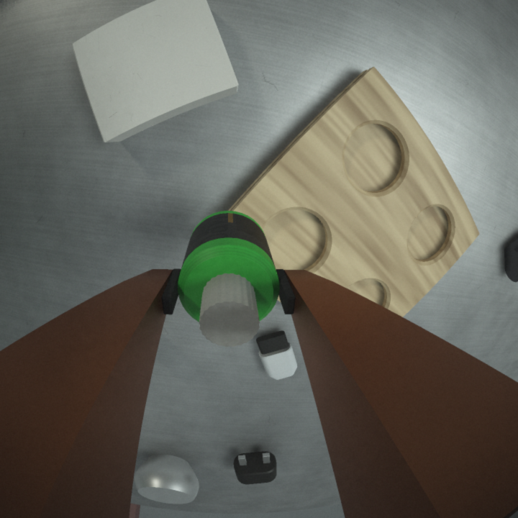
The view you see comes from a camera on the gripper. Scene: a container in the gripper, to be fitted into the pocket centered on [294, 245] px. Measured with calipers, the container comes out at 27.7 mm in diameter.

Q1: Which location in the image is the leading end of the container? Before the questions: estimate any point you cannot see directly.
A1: (228, 245)
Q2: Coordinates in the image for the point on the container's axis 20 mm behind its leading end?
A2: (228, 273)
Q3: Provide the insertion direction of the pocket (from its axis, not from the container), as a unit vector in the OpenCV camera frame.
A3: [-0.10, -0.41, 0.91]
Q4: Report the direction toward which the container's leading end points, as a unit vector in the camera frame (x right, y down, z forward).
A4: [-0.10, -0.46, 0.88]
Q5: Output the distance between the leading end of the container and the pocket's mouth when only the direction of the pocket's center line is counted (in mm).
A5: 24.6
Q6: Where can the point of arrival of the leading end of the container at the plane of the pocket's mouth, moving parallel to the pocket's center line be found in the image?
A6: (228, 225)
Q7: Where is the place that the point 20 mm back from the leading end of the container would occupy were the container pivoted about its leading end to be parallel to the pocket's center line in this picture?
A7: (228, 269)
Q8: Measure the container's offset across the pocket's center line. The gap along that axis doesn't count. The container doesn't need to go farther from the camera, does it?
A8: Yes, it does.
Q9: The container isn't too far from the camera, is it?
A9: No, it isn't.
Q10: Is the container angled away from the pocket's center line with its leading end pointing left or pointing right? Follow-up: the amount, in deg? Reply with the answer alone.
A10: 1° right
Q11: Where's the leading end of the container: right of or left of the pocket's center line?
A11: left
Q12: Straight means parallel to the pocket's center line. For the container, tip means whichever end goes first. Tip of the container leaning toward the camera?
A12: Yes
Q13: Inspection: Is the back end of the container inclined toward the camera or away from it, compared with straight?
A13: The back end is inclined 3° away from the camera.
